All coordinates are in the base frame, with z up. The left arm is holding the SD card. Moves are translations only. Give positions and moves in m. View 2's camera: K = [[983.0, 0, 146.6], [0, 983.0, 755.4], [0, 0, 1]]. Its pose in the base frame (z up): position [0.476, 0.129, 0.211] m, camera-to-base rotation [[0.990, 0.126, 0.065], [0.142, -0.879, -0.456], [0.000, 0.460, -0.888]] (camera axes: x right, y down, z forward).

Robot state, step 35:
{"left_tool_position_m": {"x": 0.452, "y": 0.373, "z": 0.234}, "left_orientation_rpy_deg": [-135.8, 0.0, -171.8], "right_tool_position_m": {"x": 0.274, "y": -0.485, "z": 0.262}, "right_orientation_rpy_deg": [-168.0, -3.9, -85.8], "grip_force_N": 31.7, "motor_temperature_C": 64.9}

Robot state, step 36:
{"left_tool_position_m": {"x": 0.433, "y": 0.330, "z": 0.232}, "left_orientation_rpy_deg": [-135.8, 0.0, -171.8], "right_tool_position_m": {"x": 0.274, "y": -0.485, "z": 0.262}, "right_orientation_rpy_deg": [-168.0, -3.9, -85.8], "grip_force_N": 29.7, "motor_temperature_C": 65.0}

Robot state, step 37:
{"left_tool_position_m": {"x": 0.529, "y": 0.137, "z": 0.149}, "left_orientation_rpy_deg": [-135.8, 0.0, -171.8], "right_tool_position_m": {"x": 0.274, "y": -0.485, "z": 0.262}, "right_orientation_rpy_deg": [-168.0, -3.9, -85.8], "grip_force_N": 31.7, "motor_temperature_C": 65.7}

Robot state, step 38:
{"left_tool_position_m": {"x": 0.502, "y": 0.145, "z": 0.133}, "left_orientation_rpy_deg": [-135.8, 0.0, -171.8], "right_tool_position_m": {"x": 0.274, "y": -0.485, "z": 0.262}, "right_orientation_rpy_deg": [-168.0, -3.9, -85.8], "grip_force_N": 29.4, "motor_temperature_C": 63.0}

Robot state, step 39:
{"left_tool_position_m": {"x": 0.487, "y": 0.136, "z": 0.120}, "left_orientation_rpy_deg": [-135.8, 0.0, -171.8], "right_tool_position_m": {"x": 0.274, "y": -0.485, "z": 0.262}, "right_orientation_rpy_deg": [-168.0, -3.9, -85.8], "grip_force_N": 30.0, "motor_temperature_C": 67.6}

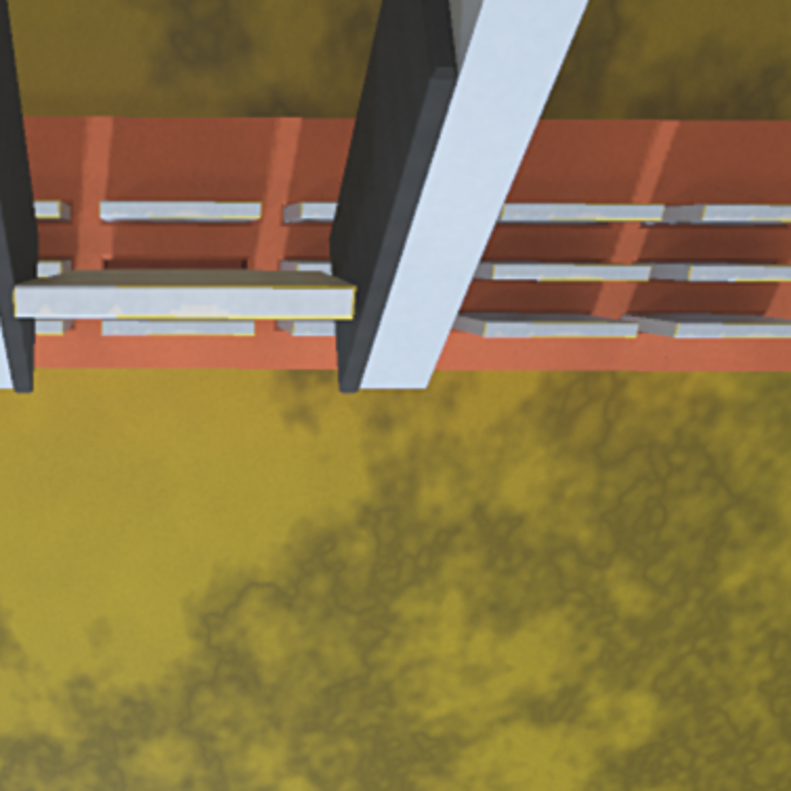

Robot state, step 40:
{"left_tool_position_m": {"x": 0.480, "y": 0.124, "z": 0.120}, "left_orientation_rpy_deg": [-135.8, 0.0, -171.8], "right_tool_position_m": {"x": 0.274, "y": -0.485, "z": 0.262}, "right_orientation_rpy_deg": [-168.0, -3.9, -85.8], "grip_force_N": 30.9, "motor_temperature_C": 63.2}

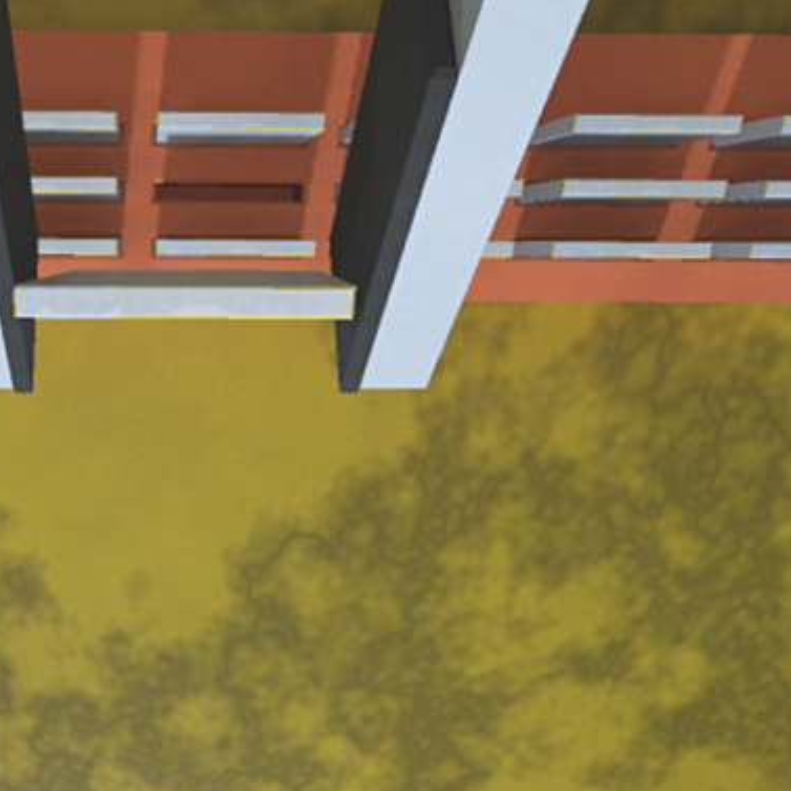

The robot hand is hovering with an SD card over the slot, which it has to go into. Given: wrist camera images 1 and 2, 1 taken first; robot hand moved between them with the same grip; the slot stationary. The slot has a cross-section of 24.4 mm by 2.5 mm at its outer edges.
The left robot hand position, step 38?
{"x": 0.502, "y": 0.145, "z": 0.133}
